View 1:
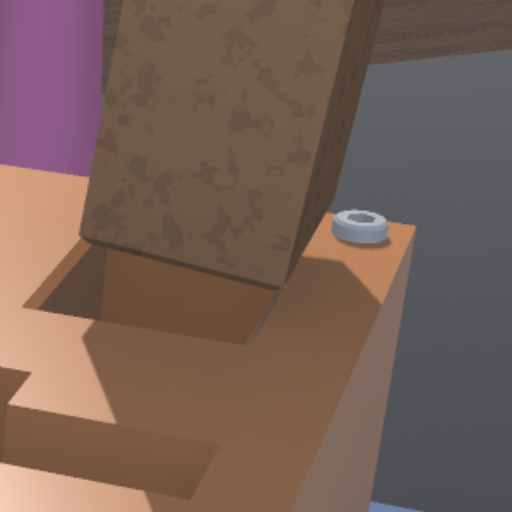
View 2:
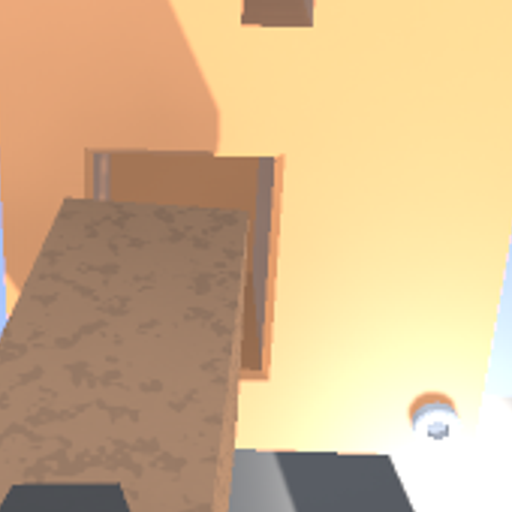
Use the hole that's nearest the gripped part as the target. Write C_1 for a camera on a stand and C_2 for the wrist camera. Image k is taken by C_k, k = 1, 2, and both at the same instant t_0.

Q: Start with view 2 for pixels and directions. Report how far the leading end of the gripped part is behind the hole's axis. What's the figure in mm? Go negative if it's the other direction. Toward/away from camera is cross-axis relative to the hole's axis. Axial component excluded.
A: 2.8
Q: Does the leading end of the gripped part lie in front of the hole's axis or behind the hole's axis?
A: behind
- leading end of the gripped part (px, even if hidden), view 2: (155, 310)
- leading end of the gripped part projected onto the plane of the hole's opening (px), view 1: (204, 269)
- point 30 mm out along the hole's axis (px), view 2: (176, 427)
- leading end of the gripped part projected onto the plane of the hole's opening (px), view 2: (156, 289)
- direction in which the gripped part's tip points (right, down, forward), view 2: [0.15, -0.43, 0.89]
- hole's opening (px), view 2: (180, 270)
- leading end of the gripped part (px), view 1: (210, 224)
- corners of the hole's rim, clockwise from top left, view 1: (110, 215), (298, 244), (242, 341), (33, 305)
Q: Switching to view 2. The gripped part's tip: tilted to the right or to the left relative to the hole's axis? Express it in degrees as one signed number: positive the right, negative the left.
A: 6
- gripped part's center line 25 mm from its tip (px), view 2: (121, 448)
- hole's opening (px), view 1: (171, 273)
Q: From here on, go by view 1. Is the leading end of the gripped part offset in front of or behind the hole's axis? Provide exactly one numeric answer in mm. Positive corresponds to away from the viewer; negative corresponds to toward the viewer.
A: 2.1
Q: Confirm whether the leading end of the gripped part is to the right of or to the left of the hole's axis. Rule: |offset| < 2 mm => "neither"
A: right
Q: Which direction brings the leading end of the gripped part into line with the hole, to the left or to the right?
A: left
